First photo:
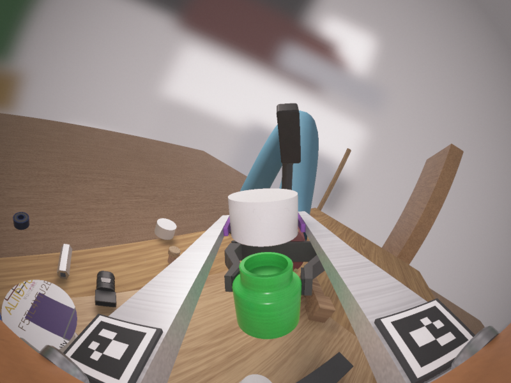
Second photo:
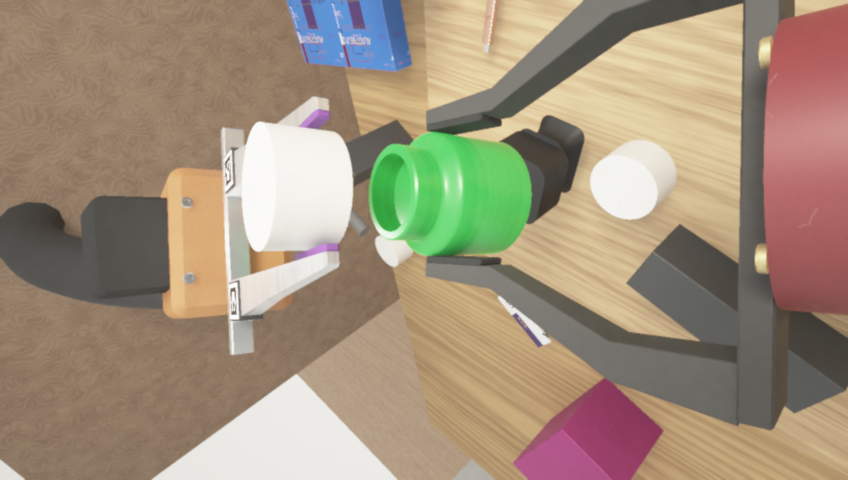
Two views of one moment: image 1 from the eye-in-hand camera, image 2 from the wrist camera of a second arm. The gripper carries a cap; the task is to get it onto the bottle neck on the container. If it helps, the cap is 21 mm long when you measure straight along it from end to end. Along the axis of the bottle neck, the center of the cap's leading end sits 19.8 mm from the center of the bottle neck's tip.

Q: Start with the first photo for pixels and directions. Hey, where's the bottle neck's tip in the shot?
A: (265, 263)
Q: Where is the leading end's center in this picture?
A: (264, 232)
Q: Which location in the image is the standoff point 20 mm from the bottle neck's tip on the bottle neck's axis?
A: (264, 230)
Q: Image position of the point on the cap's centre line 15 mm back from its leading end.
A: (263, 205)
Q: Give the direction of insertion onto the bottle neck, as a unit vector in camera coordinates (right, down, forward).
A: [0.06, 0.98, 0.17]
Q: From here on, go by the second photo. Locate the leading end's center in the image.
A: (328, 191)
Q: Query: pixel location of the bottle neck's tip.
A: (390, 192)
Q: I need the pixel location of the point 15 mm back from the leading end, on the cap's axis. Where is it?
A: (277, 188)
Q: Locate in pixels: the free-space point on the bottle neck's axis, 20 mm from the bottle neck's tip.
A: (330, 189)
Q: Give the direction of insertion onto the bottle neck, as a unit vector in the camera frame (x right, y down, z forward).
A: [0.83, -0.01, 0.56]
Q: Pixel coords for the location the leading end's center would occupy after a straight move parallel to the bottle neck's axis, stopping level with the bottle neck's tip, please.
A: (386, 194)
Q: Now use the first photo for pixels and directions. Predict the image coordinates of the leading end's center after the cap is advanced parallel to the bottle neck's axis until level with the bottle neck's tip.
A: (266, 265)
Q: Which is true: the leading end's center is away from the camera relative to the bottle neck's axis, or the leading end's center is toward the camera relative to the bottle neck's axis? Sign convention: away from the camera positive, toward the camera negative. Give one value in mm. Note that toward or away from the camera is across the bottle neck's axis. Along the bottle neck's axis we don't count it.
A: -2
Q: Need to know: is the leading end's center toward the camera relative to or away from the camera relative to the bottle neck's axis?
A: Toward
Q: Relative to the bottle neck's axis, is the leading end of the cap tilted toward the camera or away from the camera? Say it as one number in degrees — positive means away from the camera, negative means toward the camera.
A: 0
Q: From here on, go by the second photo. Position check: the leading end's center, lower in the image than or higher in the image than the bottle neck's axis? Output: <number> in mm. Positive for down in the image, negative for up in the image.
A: +1
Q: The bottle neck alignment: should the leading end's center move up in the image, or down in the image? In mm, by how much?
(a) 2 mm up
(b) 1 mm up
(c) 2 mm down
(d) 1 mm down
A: b
